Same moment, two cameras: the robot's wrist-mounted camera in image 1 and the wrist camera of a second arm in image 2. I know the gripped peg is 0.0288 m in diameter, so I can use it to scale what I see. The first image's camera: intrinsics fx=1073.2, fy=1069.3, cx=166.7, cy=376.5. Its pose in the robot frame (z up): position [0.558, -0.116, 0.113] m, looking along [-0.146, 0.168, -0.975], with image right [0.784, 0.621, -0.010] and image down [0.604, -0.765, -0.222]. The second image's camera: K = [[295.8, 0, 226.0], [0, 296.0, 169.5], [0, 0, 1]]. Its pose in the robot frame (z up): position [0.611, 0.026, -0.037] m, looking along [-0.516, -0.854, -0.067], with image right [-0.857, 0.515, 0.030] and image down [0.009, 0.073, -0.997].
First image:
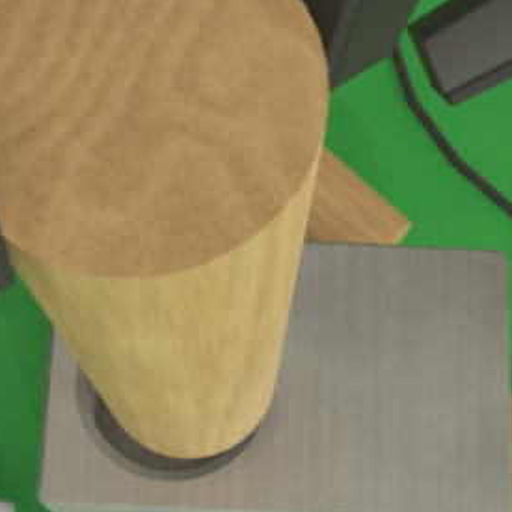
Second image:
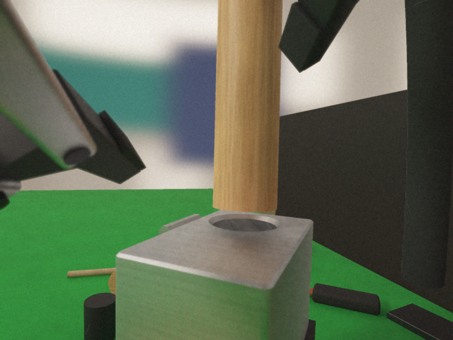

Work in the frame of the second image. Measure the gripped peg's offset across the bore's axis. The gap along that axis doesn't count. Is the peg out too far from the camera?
No
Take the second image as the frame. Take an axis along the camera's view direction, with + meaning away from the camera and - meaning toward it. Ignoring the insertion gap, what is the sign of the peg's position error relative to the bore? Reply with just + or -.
-
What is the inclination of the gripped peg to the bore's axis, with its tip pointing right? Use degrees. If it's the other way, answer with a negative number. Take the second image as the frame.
0
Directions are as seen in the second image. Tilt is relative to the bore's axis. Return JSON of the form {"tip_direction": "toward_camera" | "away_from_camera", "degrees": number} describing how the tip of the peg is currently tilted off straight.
{"tip_direction": "toward_camera", "degrees": 3}
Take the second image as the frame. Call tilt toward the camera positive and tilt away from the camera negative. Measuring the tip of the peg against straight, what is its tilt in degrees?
+3°
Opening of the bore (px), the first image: (171, 385)
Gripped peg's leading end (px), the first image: (188, 372)
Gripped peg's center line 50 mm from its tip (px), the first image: (172, 290)
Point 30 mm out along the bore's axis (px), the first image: (170, 342)
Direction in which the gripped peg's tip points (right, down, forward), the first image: [0.06, 0.20, 0.98]
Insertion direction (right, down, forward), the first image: [0.01, 0.22, 0.97]
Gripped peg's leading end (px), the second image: (244, 207)
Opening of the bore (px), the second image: (244, 221)
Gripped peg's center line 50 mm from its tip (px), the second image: (247, 96)
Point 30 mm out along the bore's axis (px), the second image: (247, 156)
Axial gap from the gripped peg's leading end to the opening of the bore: 0.7 cm
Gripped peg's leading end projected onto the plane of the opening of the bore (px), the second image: (244, 223)
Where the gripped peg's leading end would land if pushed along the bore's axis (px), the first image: (188, 382)
